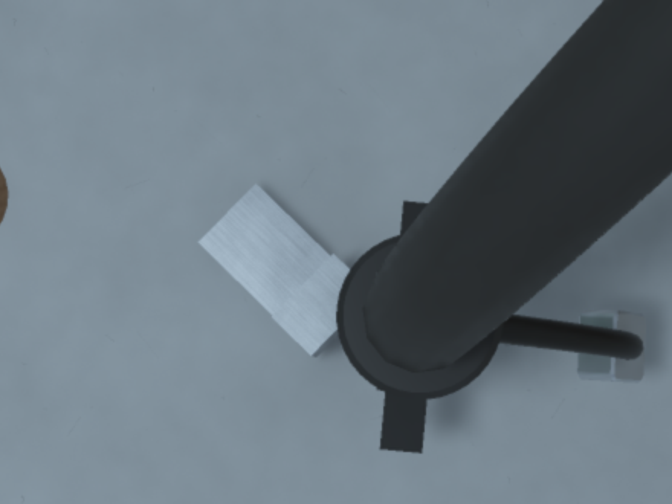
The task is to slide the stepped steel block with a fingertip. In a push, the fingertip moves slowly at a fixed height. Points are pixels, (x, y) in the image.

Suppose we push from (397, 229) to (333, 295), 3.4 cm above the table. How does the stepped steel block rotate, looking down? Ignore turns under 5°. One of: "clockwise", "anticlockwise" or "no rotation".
clockwise
